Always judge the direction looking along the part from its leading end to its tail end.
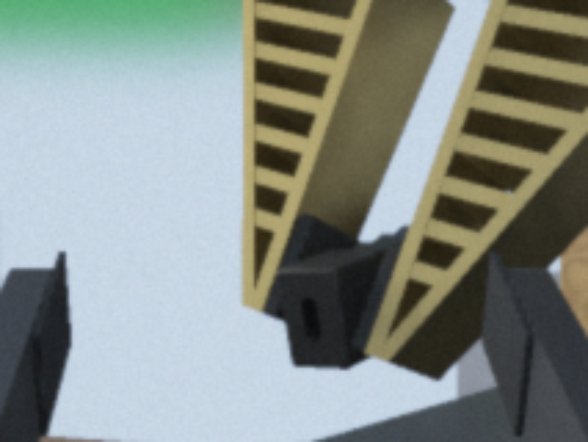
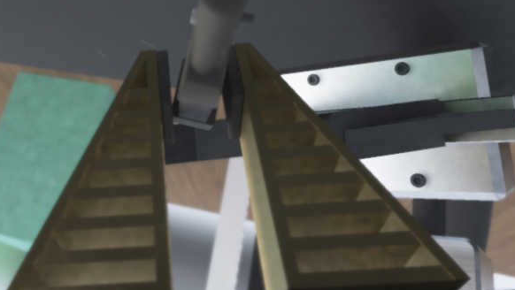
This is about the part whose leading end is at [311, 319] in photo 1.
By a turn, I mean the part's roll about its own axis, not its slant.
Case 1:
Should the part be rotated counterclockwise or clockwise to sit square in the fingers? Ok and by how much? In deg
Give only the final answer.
clockwise, 17°
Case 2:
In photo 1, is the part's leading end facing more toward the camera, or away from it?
toward
